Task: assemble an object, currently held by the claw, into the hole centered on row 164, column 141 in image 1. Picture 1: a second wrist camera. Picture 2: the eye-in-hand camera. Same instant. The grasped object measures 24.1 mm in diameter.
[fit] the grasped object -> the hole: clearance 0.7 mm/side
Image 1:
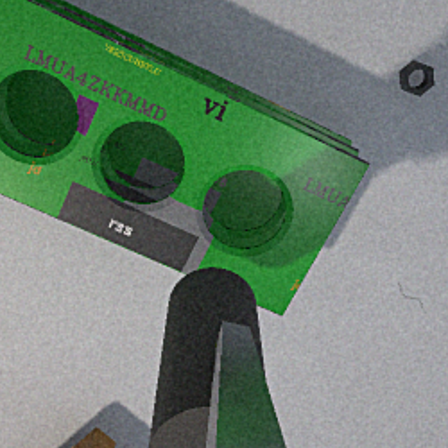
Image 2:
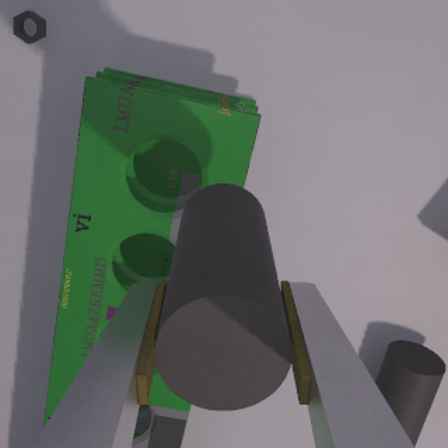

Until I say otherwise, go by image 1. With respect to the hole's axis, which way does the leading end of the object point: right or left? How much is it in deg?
0.0°
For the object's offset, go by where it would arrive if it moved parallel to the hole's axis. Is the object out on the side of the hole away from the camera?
Yes
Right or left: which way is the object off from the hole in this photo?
It's off to the right.
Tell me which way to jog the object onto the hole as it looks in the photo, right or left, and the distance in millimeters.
Left, 25.7 millimeters
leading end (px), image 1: (212, 307)
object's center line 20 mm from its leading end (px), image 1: (212, 345)
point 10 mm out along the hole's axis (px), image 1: (138, 174)
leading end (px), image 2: (223, 223)
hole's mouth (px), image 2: (146, 268)
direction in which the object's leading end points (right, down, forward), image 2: [0.00, -0.36, 0.93]
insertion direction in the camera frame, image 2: [0.00, -0.36, 0.93]
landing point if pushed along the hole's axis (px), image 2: (223, 192)
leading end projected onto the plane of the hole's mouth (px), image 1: (212, 266)
